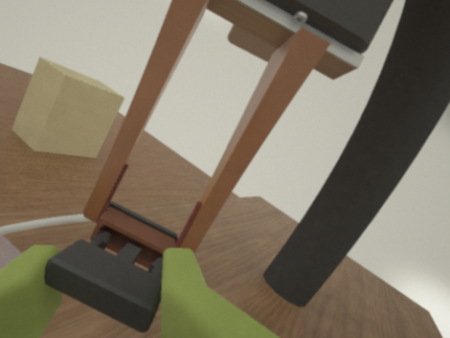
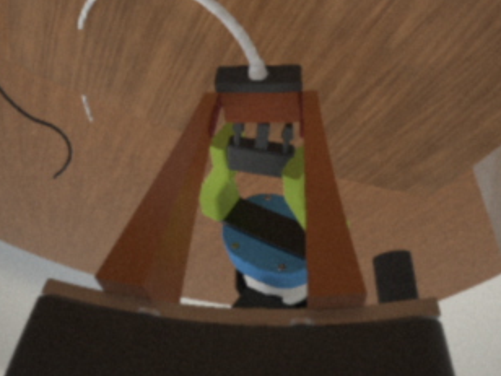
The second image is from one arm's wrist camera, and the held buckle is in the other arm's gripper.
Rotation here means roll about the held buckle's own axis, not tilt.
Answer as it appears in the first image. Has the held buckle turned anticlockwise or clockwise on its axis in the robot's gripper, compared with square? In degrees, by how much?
Clockwise, 22 degrees
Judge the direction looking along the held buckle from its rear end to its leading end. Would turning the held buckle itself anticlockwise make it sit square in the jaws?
Yes
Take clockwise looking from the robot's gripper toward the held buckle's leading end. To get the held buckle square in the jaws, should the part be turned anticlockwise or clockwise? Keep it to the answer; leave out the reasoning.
Anticlockwise
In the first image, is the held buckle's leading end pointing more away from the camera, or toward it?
Away
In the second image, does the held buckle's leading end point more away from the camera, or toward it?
Toward
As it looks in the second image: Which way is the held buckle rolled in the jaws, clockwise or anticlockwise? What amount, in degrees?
Anticlockwise, 22 degrees
